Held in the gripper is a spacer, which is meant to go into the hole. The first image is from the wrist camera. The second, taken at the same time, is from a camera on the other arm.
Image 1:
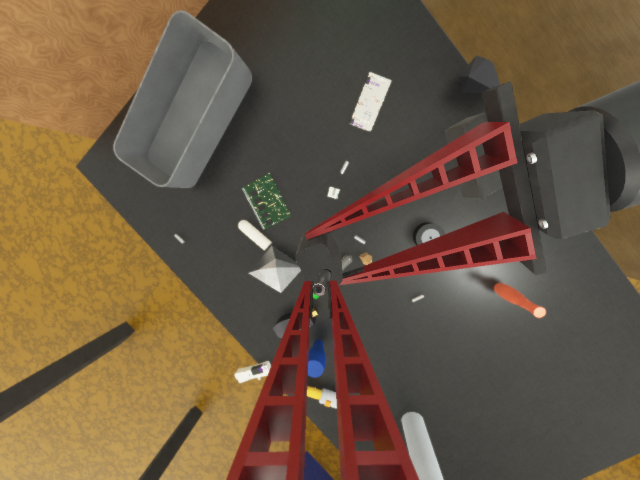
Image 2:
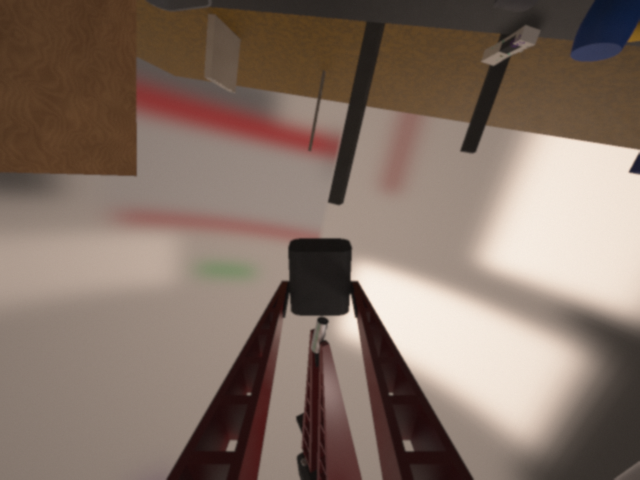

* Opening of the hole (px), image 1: (325, 274)
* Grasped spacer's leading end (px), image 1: (325, 275)
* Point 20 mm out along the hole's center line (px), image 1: (324, 292)
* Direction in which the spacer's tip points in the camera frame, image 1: [0.18, -0.26, 0.95]
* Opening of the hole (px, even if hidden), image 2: (329, 306)
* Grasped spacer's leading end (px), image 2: (322, 320)
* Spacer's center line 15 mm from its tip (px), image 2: (318, 341)
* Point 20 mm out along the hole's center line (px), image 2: (329, 336)
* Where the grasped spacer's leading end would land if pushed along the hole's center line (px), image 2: (322, 308)
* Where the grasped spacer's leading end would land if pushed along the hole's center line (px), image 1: (325, 268)
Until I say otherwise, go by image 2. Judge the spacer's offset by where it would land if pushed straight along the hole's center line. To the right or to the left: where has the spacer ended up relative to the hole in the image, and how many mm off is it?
To the left, 3.6 mm
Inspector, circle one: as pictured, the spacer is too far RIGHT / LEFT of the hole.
Left
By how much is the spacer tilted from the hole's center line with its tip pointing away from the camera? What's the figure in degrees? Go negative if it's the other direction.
-3
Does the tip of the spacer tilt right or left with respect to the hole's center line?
Right
